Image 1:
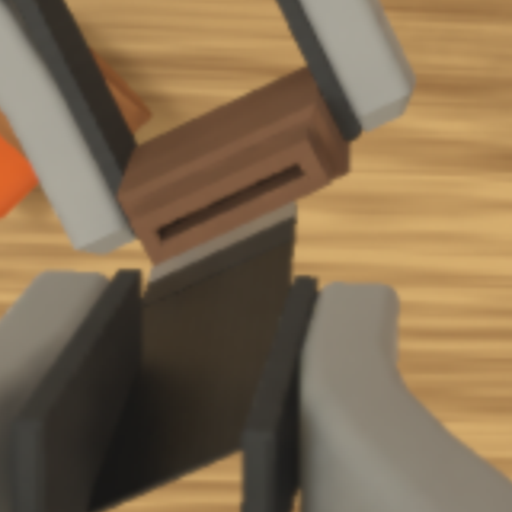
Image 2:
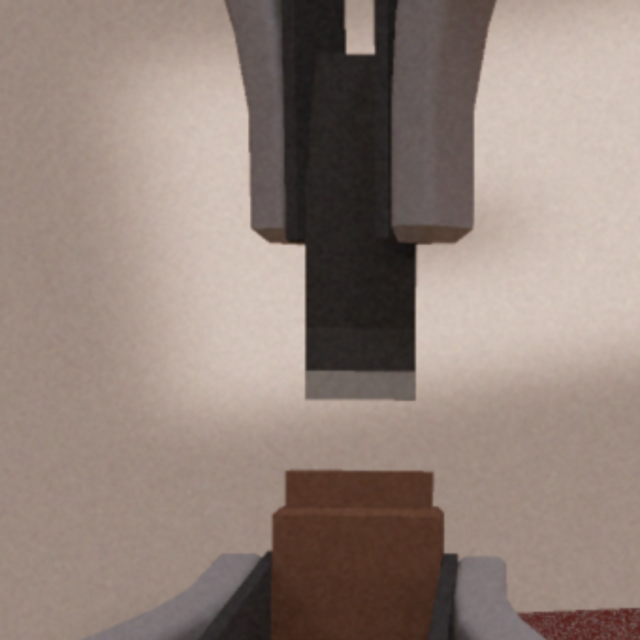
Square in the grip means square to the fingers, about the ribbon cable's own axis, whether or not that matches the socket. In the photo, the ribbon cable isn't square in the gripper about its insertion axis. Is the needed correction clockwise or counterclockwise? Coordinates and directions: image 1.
Clockwise
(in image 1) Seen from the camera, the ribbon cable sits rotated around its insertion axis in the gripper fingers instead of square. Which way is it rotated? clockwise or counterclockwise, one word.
counterclockwise
